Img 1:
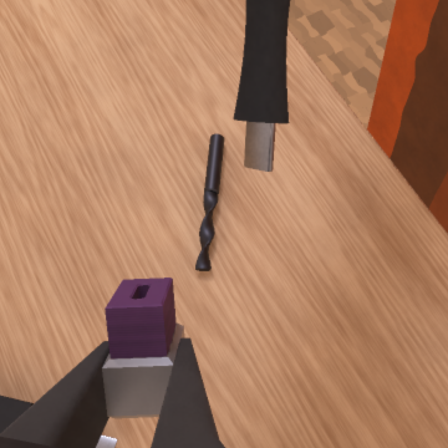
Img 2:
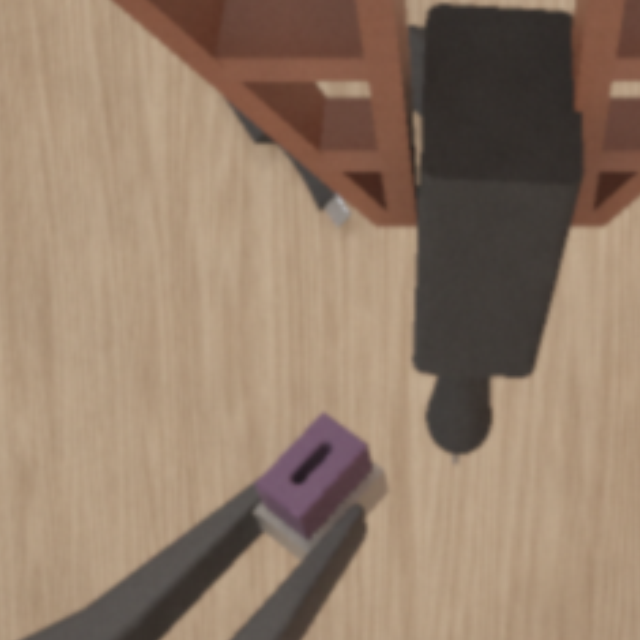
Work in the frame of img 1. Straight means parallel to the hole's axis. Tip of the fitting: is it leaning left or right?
Left.
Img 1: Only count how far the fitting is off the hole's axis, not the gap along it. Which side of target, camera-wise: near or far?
Far.
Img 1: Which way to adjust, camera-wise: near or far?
Near.
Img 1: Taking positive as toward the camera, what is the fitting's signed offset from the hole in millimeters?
-9.4 mm
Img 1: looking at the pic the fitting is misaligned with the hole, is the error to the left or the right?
to the right
